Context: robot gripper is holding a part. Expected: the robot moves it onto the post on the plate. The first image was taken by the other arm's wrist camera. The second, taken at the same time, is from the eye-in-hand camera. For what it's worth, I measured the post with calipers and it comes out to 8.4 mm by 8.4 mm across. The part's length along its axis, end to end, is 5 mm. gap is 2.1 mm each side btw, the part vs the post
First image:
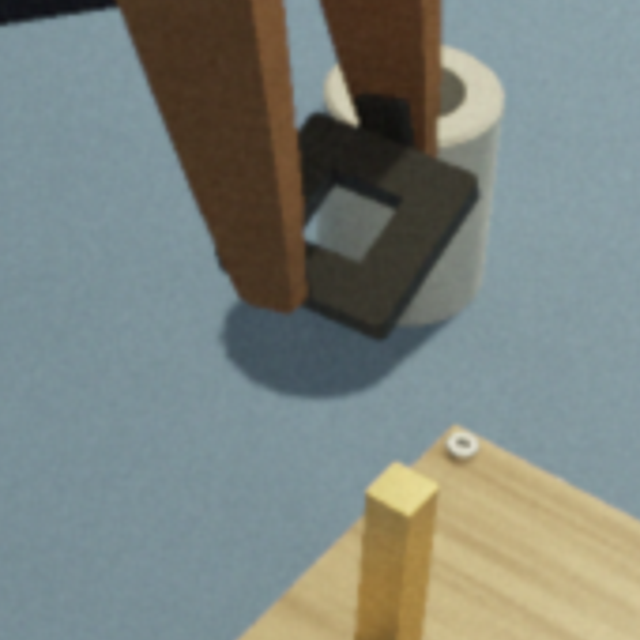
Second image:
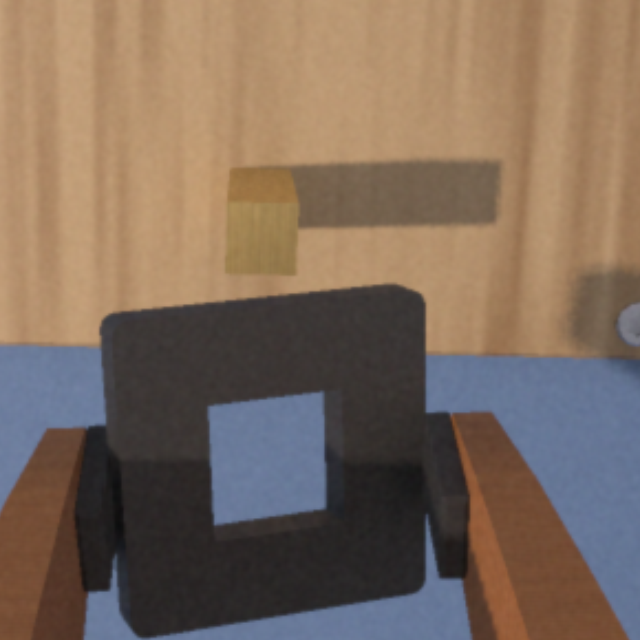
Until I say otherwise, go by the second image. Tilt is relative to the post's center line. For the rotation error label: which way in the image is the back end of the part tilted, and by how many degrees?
Right, 19.2°

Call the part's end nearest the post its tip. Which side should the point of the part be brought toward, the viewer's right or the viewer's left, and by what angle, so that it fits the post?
The viewer's right, 19.2°

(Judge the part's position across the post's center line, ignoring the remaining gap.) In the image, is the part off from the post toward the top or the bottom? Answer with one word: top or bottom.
bottom

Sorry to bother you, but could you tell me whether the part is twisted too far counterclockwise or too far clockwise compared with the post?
Counterclockwise

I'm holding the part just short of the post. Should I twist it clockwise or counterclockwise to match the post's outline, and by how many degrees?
Clockwise, 3.7 degrees.

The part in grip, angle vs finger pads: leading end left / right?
left

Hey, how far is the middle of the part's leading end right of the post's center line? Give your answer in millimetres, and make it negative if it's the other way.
-0.3

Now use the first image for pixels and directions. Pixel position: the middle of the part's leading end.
[349, 231]

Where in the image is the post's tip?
[402, 488]

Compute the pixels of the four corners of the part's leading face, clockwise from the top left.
[317, 126], [483, 193], [384, 345], [215, 270]

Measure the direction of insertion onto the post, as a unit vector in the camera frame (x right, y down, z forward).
[-0.01, 0.75, 0.66]

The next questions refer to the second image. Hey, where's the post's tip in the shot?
[261, 239]

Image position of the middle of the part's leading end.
[261, 453]

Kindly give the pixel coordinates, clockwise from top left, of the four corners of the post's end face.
[226, 201], [298, 203], [296, 275], [225, 274]

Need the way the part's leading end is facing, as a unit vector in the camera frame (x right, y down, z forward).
[-0.32, -0.30, 0.90]

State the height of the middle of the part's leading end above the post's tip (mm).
45.8 mm

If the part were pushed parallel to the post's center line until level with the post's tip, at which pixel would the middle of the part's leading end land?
[258, 349]

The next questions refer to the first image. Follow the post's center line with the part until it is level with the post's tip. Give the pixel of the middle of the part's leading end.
[335, 451]

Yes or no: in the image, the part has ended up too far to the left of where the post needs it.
Yes

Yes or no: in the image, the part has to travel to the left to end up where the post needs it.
No
